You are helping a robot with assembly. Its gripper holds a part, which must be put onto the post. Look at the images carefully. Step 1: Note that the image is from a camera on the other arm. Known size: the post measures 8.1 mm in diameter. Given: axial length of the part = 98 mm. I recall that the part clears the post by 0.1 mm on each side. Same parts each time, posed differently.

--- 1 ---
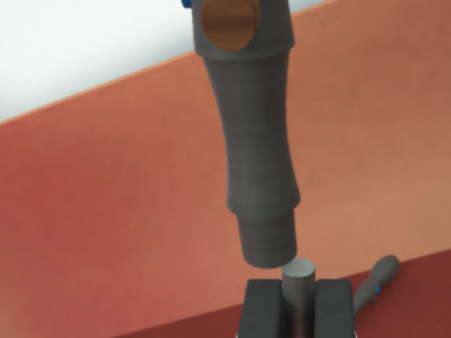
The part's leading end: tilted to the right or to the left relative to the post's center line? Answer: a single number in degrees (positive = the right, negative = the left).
2
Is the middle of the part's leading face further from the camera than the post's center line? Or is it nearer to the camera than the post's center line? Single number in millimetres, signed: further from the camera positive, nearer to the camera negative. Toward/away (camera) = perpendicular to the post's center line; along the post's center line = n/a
6
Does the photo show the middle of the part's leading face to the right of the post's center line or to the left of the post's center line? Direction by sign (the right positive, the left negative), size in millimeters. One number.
-6
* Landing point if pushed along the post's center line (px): (270, 254)
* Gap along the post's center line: 0 mm

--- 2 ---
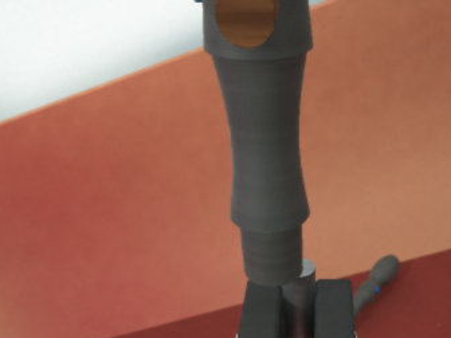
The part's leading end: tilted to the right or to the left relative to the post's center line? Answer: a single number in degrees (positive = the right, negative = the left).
0
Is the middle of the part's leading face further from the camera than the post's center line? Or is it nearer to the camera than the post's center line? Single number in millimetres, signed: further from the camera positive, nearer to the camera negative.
-4
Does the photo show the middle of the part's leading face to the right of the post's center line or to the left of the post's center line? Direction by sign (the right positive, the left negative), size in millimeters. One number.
-6
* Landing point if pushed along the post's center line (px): (274, 277)
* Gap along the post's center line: 2 mm

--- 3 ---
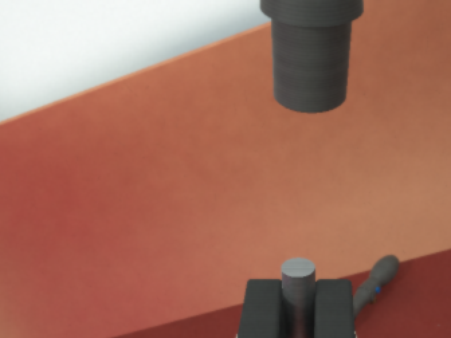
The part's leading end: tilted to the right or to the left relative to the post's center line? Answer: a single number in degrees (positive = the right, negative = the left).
-2
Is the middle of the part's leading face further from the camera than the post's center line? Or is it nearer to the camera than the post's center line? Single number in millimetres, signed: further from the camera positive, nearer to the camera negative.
-3
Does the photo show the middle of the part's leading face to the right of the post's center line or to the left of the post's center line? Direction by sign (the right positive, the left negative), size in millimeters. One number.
3
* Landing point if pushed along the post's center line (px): (311, 274)
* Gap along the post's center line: 40 mm

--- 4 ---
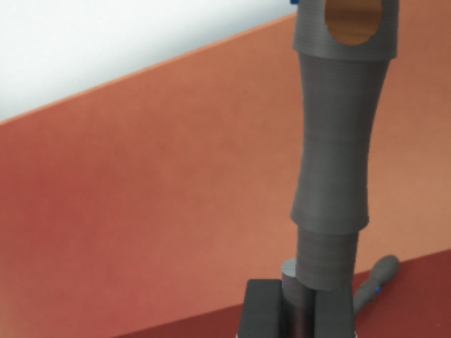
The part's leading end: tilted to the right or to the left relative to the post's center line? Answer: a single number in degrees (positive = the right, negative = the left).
-4
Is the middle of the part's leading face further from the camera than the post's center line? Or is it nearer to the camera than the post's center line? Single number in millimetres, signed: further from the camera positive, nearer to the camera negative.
-5
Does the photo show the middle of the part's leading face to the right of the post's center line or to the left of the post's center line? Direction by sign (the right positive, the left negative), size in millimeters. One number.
6
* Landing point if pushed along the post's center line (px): (324, 279)
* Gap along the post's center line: 1 mm

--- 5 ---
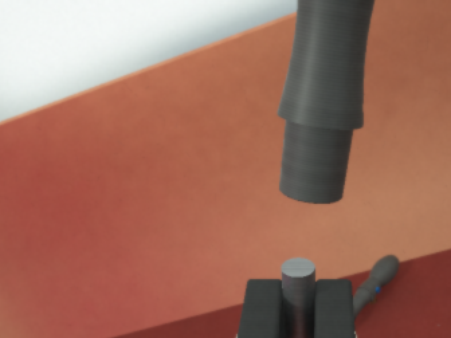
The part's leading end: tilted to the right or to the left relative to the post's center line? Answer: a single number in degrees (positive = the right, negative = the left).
-8
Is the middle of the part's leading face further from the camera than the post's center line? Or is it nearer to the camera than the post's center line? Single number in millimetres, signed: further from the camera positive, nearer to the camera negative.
-3
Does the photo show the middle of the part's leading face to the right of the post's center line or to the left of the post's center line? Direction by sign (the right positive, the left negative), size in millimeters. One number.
3
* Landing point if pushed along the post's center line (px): (311, 274)
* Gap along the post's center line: 20 mm

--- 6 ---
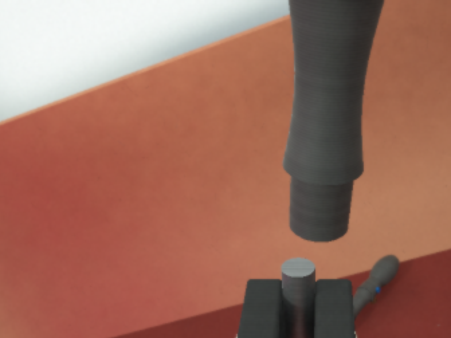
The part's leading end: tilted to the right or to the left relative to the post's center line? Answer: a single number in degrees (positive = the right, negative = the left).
-4
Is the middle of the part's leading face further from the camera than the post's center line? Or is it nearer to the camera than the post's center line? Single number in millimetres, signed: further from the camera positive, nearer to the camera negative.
1
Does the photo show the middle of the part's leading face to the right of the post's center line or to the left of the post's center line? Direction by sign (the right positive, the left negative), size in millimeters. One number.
5
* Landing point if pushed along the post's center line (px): (318, 265)
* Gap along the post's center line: 11 mm

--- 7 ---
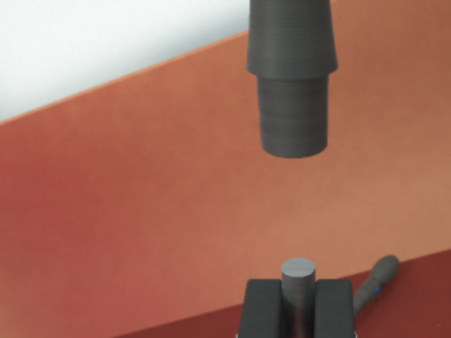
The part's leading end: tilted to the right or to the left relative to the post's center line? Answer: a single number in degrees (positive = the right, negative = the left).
0
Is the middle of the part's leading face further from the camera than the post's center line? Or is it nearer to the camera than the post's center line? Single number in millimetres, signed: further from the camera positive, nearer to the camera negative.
0
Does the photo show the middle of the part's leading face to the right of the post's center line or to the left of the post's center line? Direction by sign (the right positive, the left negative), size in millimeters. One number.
0
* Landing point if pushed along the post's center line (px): (298, 267)
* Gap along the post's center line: 29 mm

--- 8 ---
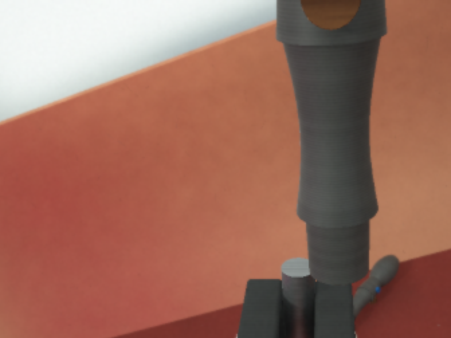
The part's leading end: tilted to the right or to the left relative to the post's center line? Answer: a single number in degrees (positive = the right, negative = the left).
3
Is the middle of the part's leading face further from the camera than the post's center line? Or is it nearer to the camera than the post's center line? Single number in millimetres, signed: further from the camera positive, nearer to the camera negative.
-7
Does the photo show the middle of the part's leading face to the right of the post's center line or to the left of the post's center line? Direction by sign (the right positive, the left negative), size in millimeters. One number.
9
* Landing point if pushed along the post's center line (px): (338, 284)
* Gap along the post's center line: 4 mm
